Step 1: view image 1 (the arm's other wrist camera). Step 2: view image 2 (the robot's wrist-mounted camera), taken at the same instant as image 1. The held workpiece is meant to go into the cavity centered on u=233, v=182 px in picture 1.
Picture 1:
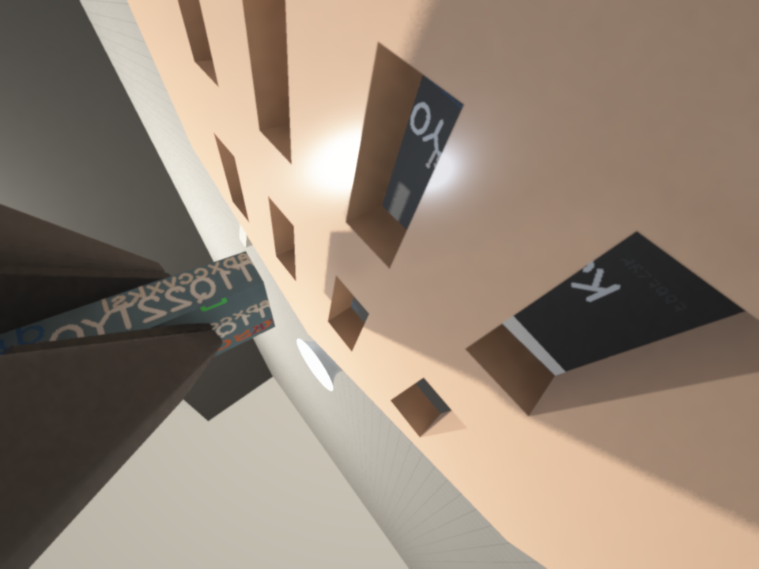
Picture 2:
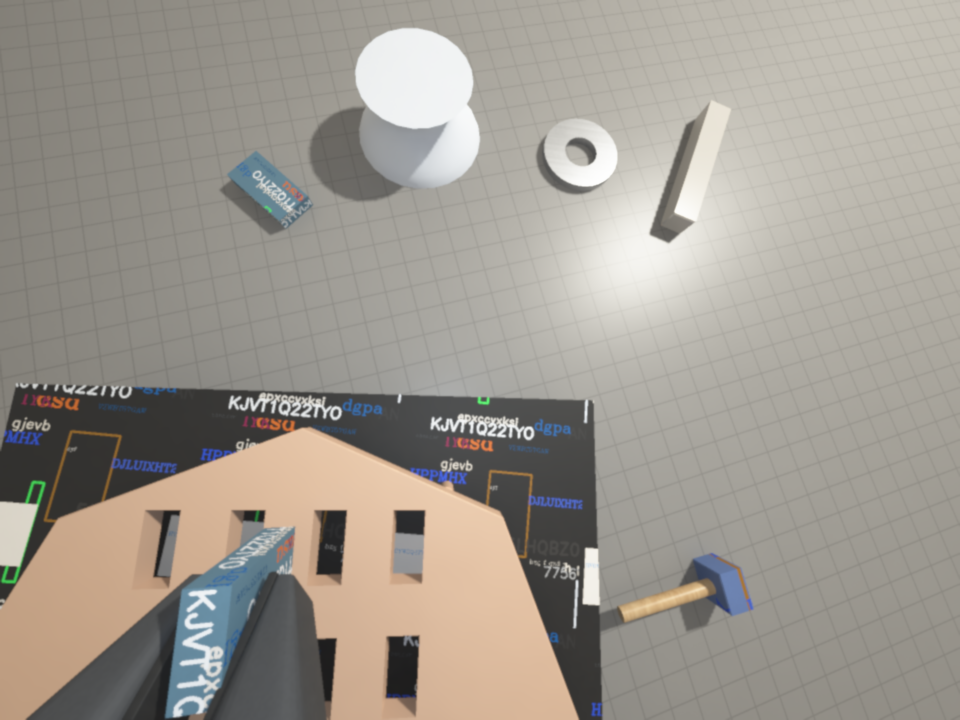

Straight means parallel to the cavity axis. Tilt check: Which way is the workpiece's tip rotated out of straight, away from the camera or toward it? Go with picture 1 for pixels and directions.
The tip is rotated 4.5° toward the camera.

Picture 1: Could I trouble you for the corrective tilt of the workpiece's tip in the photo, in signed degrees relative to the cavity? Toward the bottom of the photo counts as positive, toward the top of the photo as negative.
-3.9°

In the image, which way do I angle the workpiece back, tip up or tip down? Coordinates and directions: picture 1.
Tip up

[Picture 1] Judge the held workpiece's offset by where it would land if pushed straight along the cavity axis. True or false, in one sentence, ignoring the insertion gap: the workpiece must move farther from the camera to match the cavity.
True, it must move farther from the camera.

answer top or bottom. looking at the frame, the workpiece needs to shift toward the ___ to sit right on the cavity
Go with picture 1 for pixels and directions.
top
